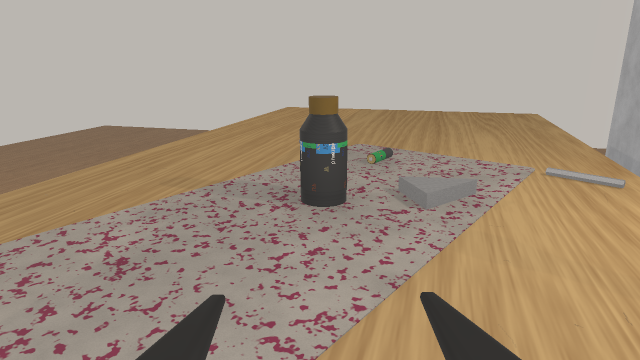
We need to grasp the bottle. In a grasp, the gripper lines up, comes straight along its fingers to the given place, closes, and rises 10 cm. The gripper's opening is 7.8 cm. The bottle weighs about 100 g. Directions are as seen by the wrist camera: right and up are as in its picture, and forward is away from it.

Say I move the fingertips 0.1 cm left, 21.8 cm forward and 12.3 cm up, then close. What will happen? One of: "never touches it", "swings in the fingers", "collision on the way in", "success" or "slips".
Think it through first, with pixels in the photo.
Open fingertips: (277, 96) and (362, 96)
Their height above the table: 10.2 cm
Way in: clear.
The fingers overlap it by 0.5 cm from their tips.
They meet a corner or a slope.
That's too steep for friction to hold.
Answer: slips

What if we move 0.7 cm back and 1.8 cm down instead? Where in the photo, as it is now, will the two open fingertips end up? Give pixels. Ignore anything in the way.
(220, 351) and (424, 348)

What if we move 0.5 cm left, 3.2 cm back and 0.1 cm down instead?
(186, 330) and (426, 327)

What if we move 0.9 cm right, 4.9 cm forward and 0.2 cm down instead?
(263, 275) and (414, 273)

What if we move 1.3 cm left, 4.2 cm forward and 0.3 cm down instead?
(218, 280) and (374, 278)

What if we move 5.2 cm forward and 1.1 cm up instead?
(247, 249) and (396, 247)

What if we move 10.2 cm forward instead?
(261, 253) and (382, 252)

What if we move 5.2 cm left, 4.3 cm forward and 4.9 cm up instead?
(140, 177) and (296, 176)

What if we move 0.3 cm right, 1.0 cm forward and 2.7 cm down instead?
(237, 354) and (420, 352)
